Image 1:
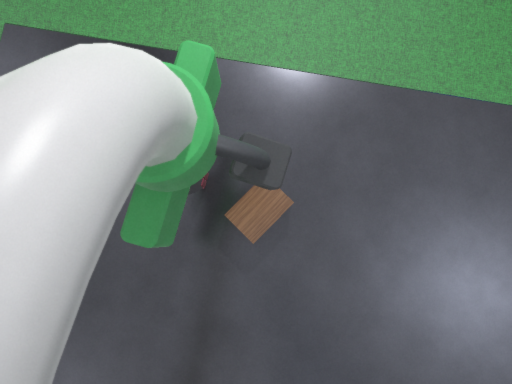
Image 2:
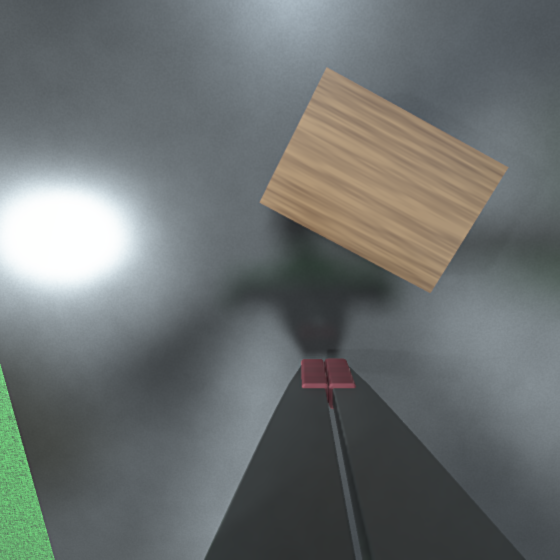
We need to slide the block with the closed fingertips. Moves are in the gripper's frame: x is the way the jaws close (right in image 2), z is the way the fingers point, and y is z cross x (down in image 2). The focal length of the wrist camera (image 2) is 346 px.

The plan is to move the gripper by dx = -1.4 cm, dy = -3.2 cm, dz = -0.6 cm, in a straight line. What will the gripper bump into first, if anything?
Nothing
